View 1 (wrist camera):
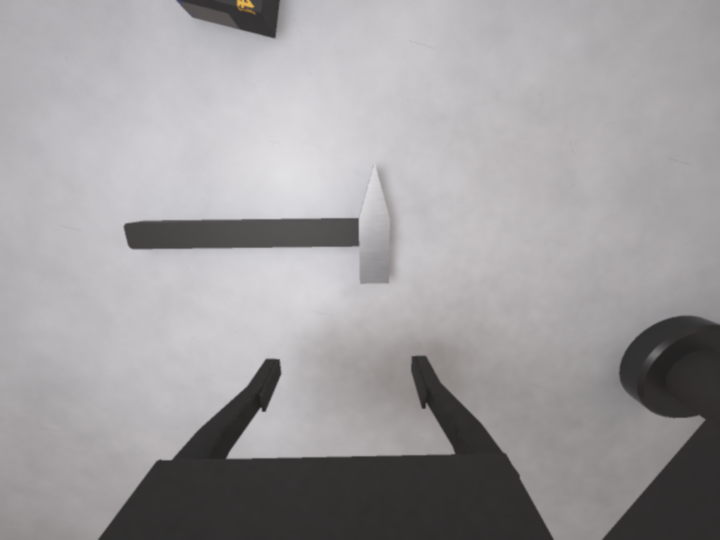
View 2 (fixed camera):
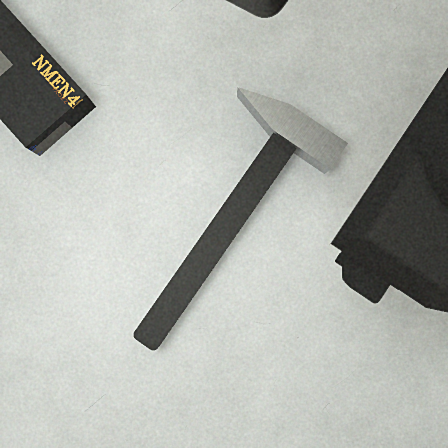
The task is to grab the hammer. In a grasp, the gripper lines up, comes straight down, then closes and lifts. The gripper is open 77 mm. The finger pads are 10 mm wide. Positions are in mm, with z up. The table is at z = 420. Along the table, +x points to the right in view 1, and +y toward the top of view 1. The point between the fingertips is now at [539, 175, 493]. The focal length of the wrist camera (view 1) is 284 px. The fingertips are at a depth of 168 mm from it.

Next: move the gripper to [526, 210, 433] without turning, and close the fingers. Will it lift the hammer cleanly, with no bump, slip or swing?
No
